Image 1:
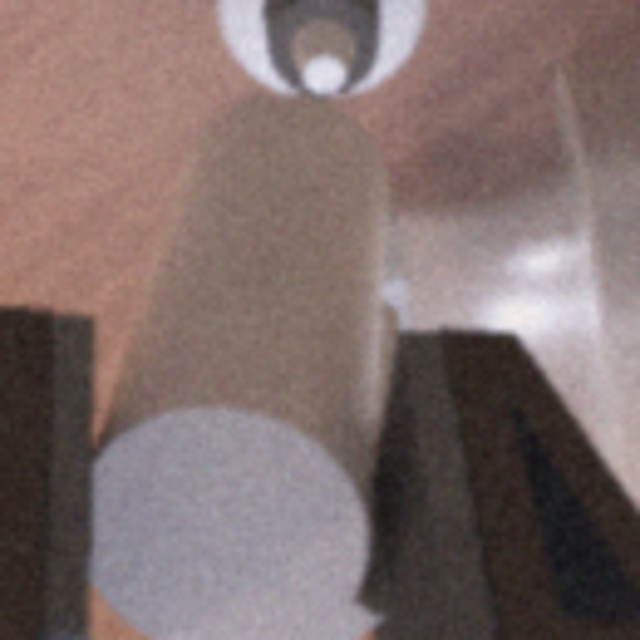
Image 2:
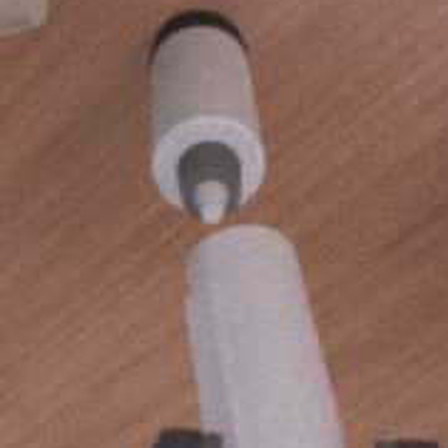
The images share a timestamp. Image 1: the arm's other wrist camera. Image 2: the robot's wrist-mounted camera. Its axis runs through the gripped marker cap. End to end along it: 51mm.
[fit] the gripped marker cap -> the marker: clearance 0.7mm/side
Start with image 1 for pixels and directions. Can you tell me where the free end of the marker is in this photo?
[324, 74]

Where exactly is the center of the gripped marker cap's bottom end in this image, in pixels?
[284, 187]

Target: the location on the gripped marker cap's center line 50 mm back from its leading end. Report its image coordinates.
[222, 526]

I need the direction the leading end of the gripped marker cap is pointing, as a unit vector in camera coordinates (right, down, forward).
[0.17, -0.37, 0.91]

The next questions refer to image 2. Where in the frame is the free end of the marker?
[212, 214]

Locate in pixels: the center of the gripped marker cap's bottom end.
[241, 266]

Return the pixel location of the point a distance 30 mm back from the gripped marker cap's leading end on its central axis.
[275, 430]

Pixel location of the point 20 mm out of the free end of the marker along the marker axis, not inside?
[219, 291]

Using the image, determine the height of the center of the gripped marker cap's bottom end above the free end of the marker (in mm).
16.5 mm

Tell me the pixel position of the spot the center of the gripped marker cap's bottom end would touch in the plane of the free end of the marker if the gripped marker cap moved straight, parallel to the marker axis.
[233, 203]

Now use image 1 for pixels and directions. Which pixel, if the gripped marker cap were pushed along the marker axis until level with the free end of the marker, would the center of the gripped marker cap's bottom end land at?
[284, 92]

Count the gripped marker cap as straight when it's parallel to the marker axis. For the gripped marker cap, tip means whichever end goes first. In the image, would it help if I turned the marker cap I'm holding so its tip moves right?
No

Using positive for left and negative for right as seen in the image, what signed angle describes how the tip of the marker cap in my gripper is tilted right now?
-3.8°

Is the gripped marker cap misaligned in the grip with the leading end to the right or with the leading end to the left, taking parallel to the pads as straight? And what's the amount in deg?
Right, 8.9 degrees

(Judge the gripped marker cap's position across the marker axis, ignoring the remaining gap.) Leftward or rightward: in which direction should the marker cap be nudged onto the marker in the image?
Rightward

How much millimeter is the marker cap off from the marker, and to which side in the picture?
3.4 mm to the left

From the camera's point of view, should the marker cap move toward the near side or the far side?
Toward the near side.

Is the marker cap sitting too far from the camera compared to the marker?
Yes

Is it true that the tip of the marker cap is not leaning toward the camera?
Yes

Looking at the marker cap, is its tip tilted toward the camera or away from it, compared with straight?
away
